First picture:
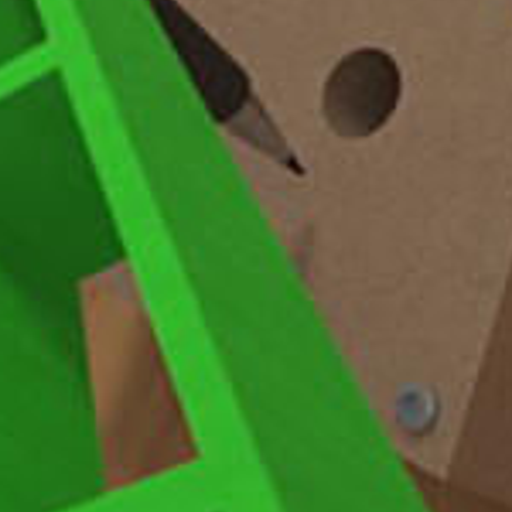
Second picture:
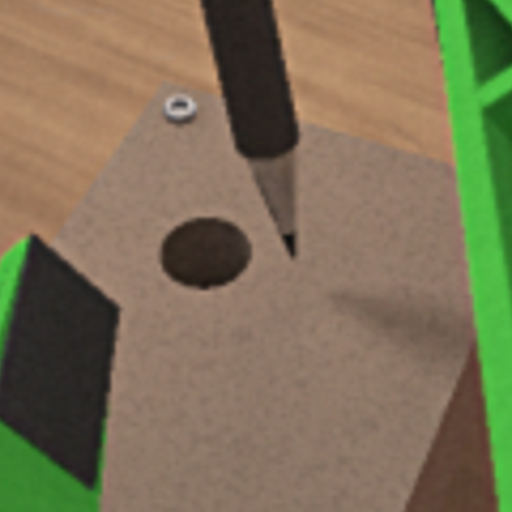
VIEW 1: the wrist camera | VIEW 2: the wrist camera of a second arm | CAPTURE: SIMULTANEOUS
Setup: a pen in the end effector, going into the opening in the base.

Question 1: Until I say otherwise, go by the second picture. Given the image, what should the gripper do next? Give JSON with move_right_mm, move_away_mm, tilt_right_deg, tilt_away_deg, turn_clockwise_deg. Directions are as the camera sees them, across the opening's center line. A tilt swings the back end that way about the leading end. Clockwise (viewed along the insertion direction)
{"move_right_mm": -11.9, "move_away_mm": 5.8, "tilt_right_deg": 8, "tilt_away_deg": -11, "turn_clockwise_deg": 0}
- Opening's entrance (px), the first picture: (360, 92)
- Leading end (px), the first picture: (302, 173)
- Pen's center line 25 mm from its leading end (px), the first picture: (196, 69)
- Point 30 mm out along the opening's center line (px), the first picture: (203, 5)
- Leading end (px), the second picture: (293, 256)
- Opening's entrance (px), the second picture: (205, 252)
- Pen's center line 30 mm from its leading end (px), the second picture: (251, 69)
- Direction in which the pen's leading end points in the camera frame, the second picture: [0.18, 0.79, 0.59]
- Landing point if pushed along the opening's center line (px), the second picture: (293, 280)
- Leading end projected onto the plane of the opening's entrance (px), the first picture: (328, 186)

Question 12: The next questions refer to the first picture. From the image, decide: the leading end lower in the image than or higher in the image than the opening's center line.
Lower

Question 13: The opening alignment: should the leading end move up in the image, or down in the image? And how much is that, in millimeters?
Up, 13.0 mm
